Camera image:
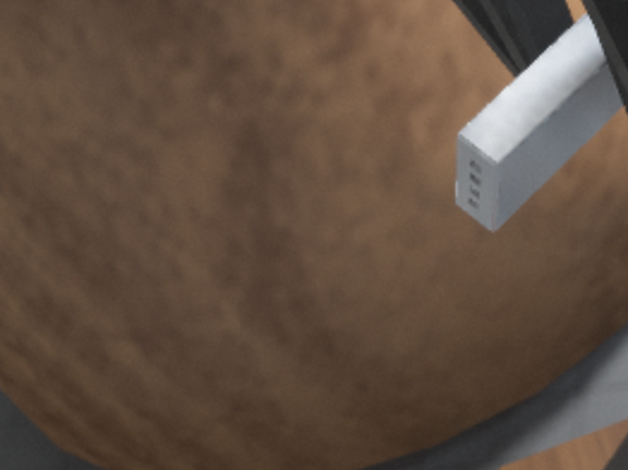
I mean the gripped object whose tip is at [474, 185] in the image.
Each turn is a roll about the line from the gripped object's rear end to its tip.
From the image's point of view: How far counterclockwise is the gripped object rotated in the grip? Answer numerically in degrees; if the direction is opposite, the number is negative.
-30

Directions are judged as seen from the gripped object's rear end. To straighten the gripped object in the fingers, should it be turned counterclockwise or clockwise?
clockwise

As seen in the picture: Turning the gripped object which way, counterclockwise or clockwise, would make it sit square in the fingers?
counterclockwise

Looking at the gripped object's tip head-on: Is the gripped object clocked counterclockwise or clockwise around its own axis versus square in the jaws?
clockwise
